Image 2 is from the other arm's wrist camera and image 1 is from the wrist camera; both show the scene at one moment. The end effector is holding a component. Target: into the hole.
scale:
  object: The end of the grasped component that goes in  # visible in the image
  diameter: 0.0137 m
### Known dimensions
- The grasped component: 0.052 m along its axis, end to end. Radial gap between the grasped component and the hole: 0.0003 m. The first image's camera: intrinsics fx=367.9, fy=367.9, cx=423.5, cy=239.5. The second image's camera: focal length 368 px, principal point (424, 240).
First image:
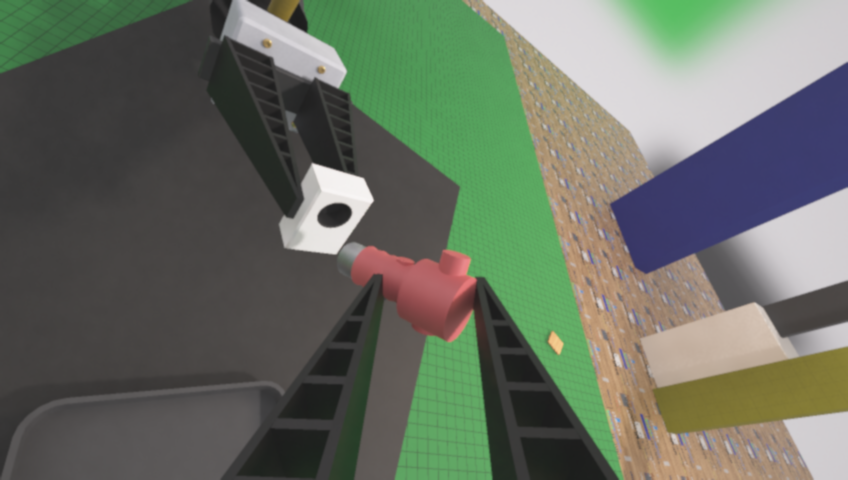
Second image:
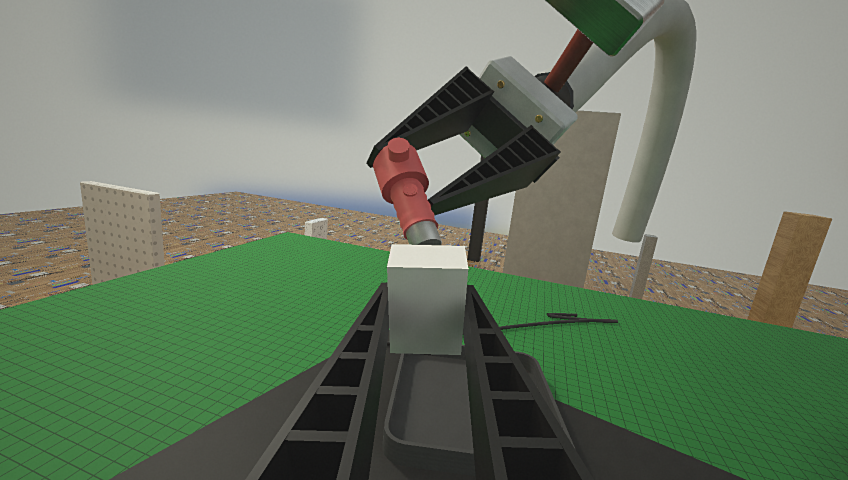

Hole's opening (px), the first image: (334, 215)
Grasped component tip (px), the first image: (348, 257)
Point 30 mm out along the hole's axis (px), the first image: (354, 269)
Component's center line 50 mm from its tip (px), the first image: (455, 307)
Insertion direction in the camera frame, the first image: [-0.39, -0.73, 0.56]
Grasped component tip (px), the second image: (427, 247)
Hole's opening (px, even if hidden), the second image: (428, 273)
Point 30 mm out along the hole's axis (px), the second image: (429, 236)
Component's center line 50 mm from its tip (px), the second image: (396, 164)
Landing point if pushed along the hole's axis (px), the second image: (426, 277)
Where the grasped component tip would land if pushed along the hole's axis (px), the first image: (334, 219)

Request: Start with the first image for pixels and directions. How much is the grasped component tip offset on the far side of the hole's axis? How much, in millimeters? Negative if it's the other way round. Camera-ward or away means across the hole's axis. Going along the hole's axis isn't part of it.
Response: 1.9

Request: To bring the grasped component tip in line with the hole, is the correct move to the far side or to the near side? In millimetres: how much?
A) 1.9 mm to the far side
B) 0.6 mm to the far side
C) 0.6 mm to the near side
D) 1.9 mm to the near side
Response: D

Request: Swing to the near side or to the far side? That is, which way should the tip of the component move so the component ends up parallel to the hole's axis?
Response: Near side

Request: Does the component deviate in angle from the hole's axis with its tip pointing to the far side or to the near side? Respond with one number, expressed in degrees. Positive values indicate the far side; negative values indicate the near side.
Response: 11

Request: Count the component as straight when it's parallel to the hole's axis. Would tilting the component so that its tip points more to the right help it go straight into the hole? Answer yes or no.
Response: yes

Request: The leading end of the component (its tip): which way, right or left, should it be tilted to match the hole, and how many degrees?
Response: Right, 34°

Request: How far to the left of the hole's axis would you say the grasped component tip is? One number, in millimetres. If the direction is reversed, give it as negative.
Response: 0.6
